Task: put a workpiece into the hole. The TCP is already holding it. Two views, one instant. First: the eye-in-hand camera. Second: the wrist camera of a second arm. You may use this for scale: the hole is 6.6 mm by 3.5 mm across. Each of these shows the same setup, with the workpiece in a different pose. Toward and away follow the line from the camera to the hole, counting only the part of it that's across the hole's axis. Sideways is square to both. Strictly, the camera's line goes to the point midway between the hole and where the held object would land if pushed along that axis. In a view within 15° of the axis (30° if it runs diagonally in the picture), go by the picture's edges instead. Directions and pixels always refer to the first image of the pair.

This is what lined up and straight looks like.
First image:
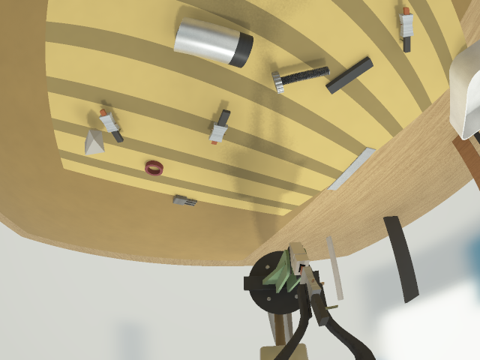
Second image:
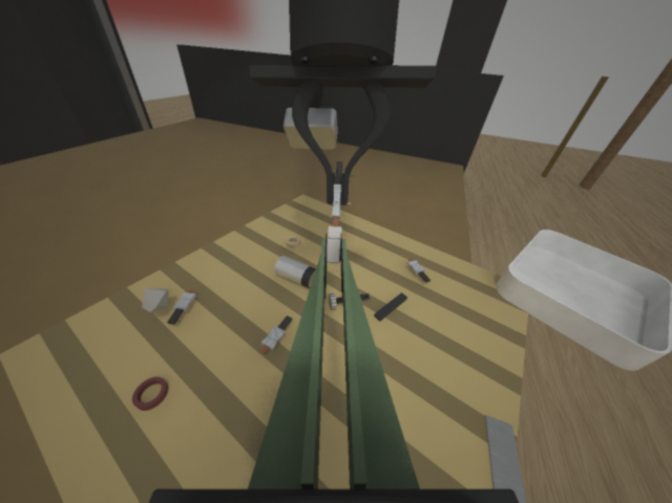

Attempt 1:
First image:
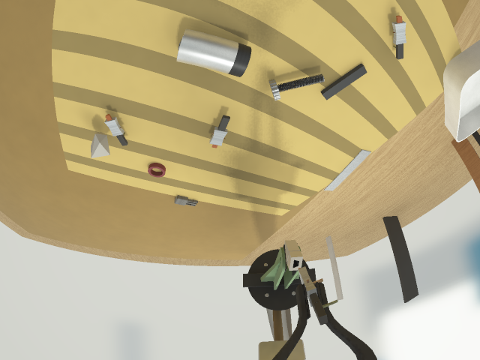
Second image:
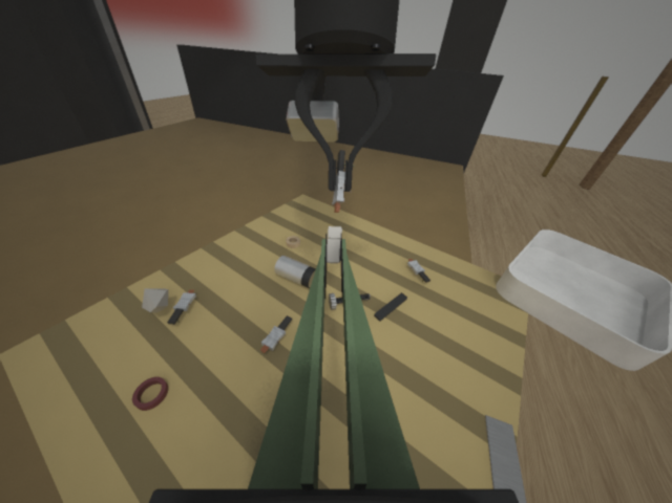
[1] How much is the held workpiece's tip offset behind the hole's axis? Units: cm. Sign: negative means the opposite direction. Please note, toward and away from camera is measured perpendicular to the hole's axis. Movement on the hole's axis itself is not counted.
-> -0.34
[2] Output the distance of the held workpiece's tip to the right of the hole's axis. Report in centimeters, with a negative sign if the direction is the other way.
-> 0.15
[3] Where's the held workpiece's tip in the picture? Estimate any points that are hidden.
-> [300, 269]
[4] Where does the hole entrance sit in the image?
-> [296, 263]
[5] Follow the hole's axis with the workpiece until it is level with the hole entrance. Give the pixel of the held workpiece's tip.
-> [296, 259]

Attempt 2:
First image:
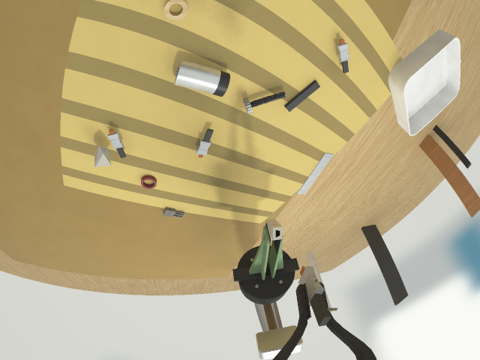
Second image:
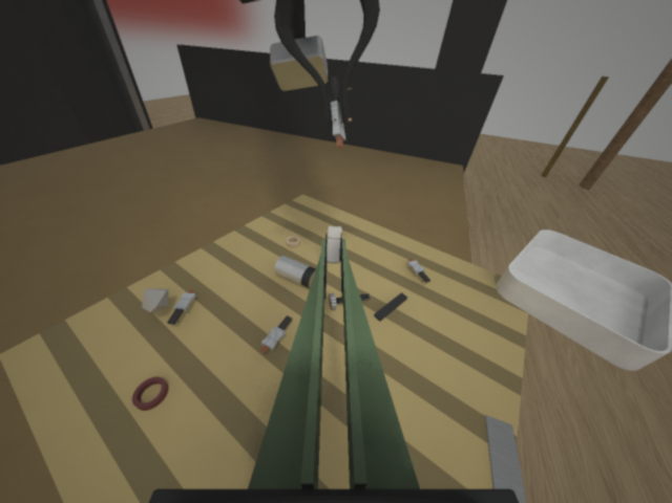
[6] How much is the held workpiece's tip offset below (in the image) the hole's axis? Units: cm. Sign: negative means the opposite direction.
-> 0.41
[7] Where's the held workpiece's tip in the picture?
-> [303, 268]
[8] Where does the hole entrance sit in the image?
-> [277, 233]
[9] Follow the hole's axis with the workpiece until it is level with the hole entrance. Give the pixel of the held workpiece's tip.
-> [277, 237]

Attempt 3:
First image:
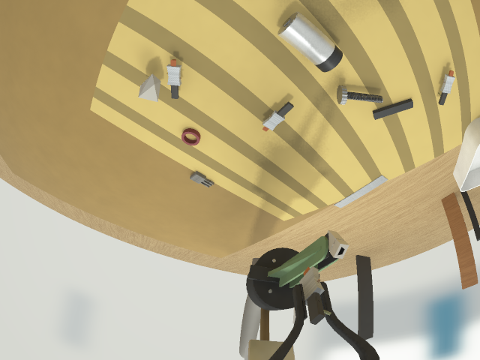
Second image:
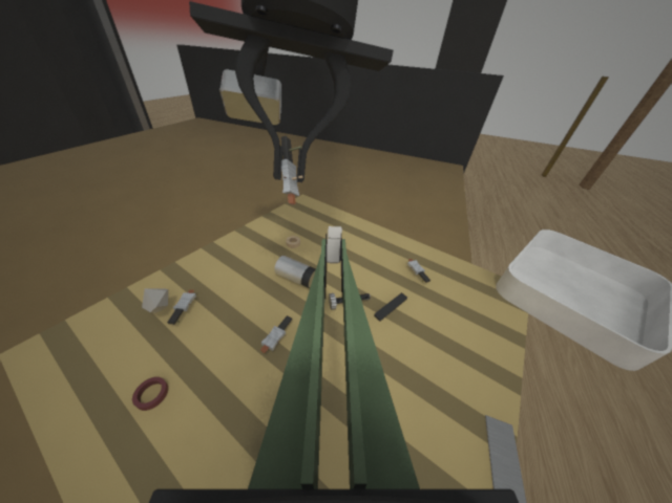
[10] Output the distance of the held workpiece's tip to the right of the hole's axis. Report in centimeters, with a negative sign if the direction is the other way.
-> -2.60
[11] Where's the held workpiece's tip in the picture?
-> [307, 270]
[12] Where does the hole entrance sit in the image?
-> [341, 251]
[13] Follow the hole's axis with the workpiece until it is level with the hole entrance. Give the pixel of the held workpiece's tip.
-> [302, 259]

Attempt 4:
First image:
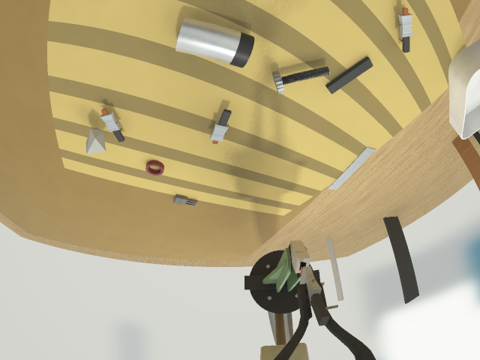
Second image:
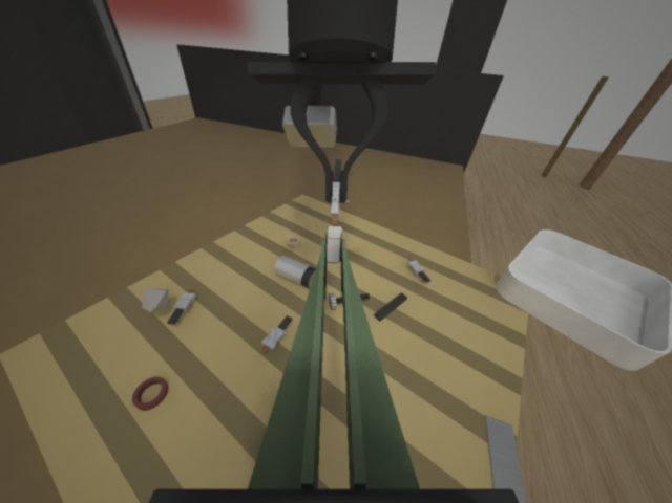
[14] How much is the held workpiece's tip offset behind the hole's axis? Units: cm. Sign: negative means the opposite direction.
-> 0.07
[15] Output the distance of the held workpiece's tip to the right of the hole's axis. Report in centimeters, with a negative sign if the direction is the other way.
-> -0.11
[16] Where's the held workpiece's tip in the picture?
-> [302, 269]
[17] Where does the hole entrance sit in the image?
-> [303, 265]
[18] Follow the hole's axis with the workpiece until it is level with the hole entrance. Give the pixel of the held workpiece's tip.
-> [301, 267]
